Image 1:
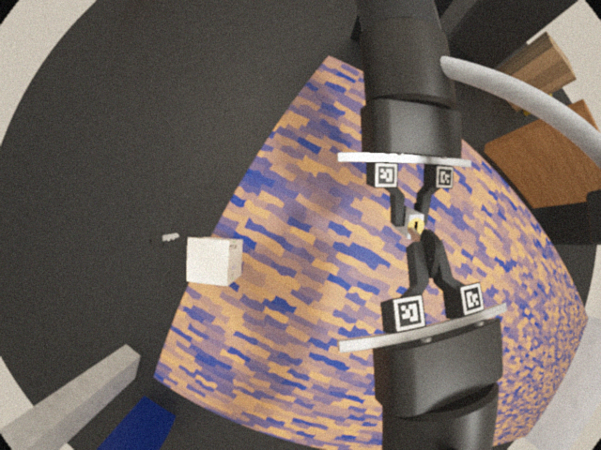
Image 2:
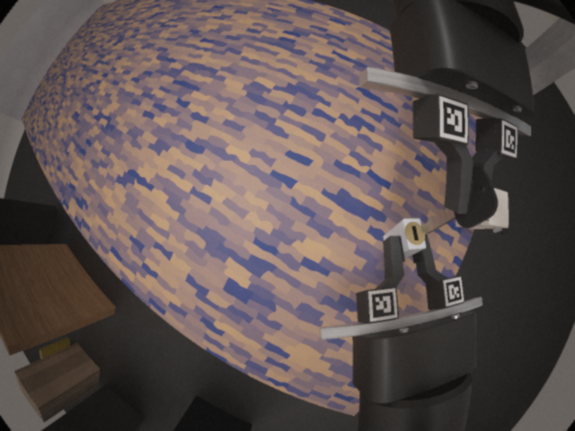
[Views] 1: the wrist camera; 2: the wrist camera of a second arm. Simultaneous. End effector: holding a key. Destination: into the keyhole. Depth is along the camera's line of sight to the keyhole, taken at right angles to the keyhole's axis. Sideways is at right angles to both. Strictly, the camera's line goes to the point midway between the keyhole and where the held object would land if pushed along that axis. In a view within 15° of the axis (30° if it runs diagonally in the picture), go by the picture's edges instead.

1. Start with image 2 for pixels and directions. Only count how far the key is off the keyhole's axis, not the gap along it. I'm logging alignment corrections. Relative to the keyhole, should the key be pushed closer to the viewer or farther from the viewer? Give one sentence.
It should be pushed closer to the viewer.
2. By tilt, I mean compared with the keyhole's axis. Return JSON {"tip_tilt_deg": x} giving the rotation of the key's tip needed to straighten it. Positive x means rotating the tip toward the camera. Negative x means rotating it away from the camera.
{"tip_tilt_deg": -9}
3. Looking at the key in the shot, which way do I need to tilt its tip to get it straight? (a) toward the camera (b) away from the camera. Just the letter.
b
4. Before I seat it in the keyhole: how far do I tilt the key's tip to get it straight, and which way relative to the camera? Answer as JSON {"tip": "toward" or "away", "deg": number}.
{"tip": "away", "deg": 9}
